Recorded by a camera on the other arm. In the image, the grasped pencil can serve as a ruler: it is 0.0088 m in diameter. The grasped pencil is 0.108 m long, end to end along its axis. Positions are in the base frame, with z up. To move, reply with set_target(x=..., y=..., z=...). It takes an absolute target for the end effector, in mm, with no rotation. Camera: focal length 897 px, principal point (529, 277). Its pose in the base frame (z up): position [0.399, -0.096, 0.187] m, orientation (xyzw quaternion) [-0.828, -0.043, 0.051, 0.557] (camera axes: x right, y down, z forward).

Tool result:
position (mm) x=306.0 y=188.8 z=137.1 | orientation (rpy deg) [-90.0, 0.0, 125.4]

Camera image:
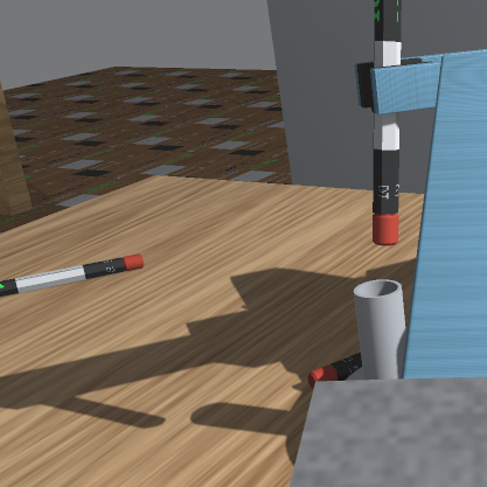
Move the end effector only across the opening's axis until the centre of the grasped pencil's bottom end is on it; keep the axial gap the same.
set_target(x=297.4, y=201.2, z=137.1)
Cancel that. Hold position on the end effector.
set_target(x=306.0, y=188.8, z=137.1)
